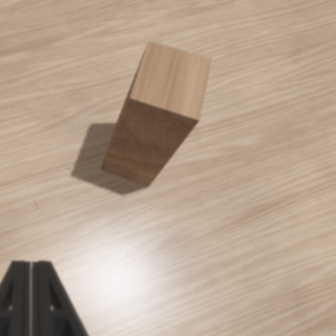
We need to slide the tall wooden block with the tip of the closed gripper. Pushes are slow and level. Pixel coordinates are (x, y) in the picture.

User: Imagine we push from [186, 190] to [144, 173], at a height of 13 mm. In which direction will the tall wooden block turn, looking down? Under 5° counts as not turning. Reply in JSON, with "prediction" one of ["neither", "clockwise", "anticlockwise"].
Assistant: {"prediction": "clockwise"}
